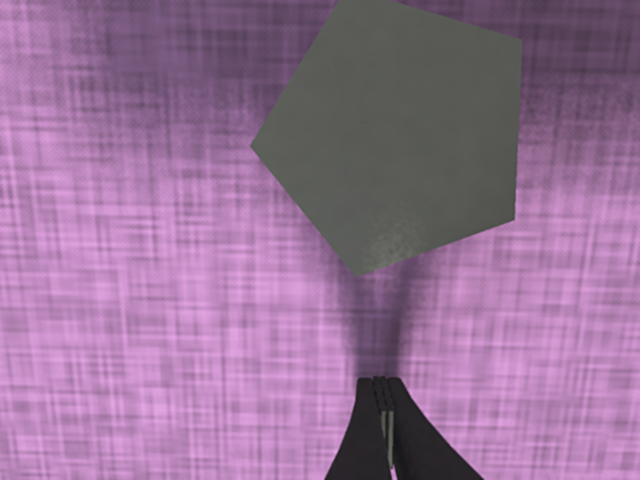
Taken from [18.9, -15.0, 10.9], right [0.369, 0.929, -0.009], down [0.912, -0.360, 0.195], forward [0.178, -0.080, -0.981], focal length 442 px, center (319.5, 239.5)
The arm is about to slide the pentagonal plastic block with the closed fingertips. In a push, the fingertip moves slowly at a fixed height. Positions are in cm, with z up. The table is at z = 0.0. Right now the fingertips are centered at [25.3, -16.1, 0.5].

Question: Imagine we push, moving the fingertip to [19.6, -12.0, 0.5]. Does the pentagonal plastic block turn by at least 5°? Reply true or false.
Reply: true

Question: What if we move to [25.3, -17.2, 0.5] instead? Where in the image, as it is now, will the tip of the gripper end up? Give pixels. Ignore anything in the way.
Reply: [337, 416]

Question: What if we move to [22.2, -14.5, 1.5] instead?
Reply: [402, 282]

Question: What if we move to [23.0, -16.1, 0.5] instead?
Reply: [346, 323]
